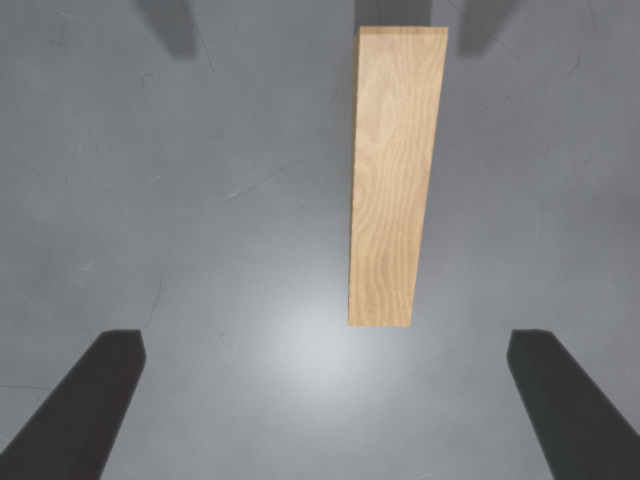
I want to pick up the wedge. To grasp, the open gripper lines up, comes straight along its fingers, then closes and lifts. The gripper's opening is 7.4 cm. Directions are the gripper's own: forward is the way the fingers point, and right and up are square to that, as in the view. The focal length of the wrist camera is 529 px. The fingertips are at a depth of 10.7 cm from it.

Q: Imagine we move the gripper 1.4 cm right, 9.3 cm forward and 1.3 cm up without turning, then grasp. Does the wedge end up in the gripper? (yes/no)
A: yes

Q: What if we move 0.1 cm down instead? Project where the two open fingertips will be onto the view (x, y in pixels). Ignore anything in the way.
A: (144, 347) and (508, 347)

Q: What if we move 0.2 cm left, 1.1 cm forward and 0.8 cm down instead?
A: (156, 338) and (481, 338)
